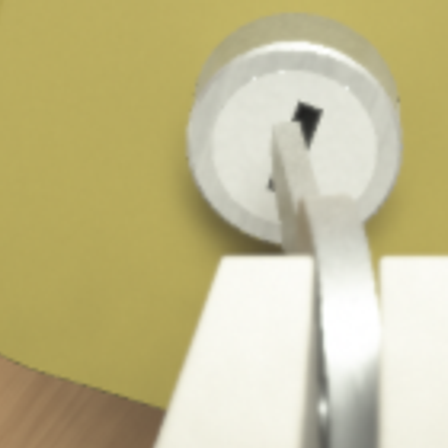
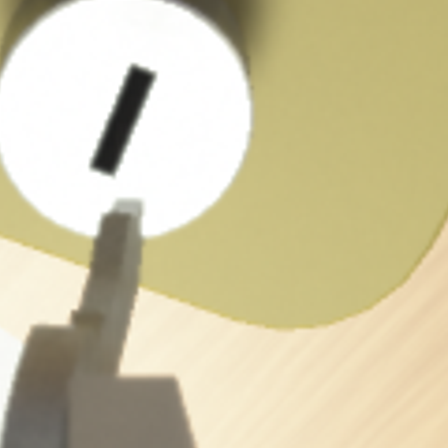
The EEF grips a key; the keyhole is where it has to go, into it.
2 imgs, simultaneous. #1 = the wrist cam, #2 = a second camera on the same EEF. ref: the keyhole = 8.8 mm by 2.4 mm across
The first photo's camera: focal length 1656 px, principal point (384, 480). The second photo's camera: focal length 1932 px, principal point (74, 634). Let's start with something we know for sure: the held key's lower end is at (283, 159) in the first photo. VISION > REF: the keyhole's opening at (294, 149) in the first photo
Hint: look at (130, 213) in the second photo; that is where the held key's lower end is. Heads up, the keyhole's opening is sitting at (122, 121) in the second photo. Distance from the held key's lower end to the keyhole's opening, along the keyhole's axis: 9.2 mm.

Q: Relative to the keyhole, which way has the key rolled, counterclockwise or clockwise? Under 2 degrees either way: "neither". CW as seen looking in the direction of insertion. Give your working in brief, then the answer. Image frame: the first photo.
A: Across its leading end, its midline runs from (271, 160) to (296, 159)
Matched to the keyhole, that would run from (271, 156) to (295, 163)
So it's rolled about 21° counterclockwise
=> Counterclockwise
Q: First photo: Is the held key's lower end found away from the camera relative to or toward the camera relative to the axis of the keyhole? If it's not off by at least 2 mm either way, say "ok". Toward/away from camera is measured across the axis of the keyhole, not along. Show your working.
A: The first photo: leading end at (283, 159), keyhole at (294, 149)
The second photo: leading end at (130, 213), keyhole at (122, 121)
Let g be the gap along the axis, d the offset away from the first photo's camera, and s the offset to the right in the first photo
s ≈ -0.9 mm
In the first photo it looks 0.9 mm out along the axis: 0.38 g + 0.92 d + 0.01 s = 0.9
In the second photo it looks 6.2 mm out along the axis: 0.37 g - 0.92 d - 0.1 s = 6.2
Solving: g = 9.4 mm, d = -2.9 mm
=> Toward
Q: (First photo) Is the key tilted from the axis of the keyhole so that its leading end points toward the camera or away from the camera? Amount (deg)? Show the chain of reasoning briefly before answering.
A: If it were straight, the key would be seen about 23° from end-on
It's seen about 21° from end-on
Its back end leans 23 - 21 = 2° toward the camera, so its leading end points away from the camera
=> 2 degrees away
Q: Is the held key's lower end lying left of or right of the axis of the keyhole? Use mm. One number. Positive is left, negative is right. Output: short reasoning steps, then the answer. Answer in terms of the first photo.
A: Leading end at (283, 159), keyhole at (294, 149)
Gap along the axis ≈ 9.2 mm
Pushed straight in, it lands at (286, 118)
Its miss has a component of 9.9 px left
Scale that way ≈ 11.46 px/mm
Offset = 9.9 / 11.46 = 0.9 mm
=> 0.9
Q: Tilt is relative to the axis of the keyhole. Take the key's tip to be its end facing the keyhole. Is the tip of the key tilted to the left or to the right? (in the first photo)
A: The tip is tilted to the left.
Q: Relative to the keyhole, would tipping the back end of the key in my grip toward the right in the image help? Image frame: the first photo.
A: No
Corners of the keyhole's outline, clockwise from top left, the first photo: (298, 100), (324, 109), (291, 197), (266, 189)
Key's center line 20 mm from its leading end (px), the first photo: (309, 256)
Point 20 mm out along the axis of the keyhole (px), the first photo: (288, 249)
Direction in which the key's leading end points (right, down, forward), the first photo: [-0.14, -0.51, 0.85]
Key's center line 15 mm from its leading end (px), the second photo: (101, 321)
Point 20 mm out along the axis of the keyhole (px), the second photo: (121, 242)
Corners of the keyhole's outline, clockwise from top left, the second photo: (129, 60), (160, 72), (115, 180), (85, 169)
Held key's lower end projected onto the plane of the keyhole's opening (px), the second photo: (129, 159)
